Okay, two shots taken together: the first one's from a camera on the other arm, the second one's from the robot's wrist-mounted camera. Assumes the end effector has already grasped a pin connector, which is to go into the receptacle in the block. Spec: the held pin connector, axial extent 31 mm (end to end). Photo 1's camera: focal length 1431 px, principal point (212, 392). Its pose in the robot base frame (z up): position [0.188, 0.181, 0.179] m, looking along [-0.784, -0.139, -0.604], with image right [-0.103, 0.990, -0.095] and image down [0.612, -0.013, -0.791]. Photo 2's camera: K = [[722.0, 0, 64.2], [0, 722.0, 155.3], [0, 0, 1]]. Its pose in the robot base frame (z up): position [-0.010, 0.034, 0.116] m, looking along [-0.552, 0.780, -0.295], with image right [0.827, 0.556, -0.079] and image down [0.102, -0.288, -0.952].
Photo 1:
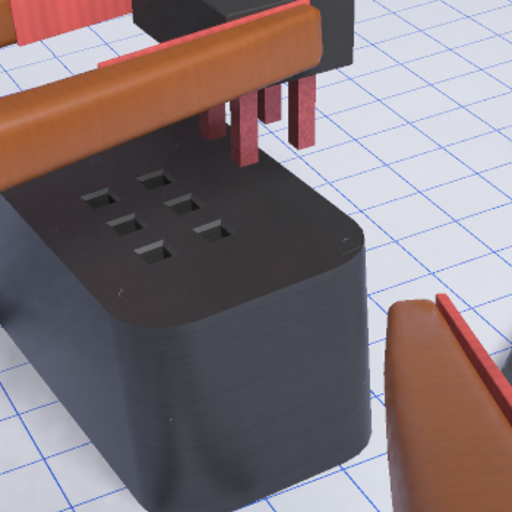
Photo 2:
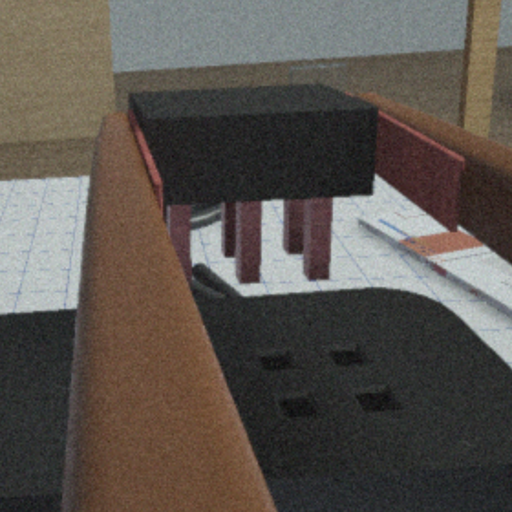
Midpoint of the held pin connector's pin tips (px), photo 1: (241, 126)
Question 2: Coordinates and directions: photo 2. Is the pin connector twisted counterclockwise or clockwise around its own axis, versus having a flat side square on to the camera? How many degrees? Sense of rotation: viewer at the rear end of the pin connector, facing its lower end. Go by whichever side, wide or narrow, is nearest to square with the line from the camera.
Counterclockwise, 14 deg
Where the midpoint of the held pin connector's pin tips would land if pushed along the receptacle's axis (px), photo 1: (245, 175)
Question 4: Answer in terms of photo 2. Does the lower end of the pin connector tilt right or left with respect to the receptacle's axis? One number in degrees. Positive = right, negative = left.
-1
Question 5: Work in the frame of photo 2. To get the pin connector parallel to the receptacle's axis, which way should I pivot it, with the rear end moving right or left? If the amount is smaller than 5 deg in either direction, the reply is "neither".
neither
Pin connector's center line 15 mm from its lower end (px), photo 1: (239, 51)
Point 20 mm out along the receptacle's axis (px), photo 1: (143, 117)
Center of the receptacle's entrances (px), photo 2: (285, 380)
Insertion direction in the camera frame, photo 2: [0.08, 0.95, 0.30]
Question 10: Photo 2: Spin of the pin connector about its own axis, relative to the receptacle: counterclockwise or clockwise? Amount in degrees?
0 deg
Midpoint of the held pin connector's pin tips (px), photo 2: (239, 266)
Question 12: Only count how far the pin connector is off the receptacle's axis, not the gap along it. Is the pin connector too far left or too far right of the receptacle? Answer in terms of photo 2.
left
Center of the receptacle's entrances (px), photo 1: (156, 214)
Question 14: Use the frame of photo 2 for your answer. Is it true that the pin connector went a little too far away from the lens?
Yes
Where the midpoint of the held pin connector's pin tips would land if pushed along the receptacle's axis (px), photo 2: (240, 316)
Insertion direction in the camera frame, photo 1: [0.10, 0.79, 0.60]
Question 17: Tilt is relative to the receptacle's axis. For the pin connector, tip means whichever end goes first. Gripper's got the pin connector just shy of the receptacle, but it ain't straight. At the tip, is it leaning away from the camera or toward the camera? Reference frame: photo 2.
Toward
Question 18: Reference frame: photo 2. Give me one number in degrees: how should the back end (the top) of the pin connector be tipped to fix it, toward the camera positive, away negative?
+4°
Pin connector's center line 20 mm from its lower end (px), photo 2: (240, 161)
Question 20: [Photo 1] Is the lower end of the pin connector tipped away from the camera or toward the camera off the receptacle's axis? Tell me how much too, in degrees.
0 deg
